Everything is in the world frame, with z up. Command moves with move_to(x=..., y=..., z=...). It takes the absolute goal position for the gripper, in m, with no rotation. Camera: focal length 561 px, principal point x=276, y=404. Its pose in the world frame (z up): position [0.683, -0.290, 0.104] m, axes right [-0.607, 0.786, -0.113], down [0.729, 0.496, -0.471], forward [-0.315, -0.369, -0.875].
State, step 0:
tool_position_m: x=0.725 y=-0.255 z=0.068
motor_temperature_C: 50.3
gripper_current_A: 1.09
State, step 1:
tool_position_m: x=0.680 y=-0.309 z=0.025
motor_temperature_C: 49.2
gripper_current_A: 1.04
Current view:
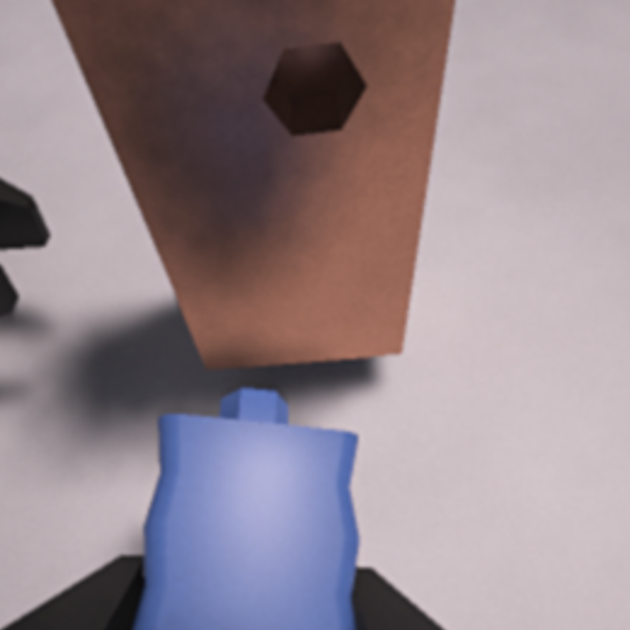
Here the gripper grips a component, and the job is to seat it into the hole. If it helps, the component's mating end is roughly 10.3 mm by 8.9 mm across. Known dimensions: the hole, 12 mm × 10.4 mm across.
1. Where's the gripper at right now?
x=0.680 y=-0.309 z=0.025

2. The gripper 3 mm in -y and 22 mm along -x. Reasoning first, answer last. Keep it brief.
Now at x=0.680 y=-0.309 z=0.025
Move by x=-0.022 y=-0.003 z=0.000
x: 0.680 - 0.022 = 0.658
y: -0.309 - 0.003 = -0.312
z: 0.025 + 0.000 = 0.025
So: move_to(x=0.658, y=-0.312, z=0.025)

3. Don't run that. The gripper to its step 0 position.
move_to(x=0.725, y=-0.255, z=0.068)

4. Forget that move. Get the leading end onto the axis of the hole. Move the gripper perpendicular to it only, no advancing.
move_to(x=0.672, y=-0.300, z=0.059)
